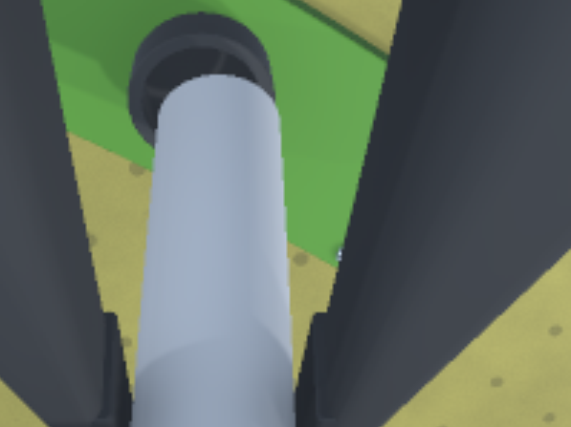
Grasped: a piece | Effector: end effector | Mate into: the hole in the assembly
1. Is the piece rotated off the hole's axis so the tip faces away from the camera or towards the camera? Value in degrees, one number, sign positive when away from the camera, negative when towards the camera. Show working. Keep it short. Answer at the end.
If it were straight, the piece would be seen about 24° from end-on
It's seen about 36° from end-on
Its back end leans 36 - 24 = 12° away from the camera, so its tip points towards the camera
Final answer: -12
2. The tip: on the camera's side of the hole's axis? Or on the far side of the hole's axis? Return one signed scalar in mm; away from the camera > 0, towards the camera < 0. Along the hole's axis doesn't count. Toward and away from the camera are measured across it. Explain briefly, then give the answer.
Tip at (218, 123), hole at (201, 101)
Gap along the axis ≈ 8.9 mm
Pushed straight in, it lands at (218, 108)
Its miss has a component of 7.5 px away from the camera
Scale that way ≈ 3.93 px/mm
Offset = 7.5 / 3.93 = 1.9 mm
Final answer: +1.9
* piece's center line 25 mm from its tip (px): (217, 194)
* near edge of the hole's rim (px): (200, 47)
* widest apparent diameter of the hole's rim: 120 px
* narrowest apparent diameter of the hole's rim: 105 px
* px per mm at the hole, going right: 4.5
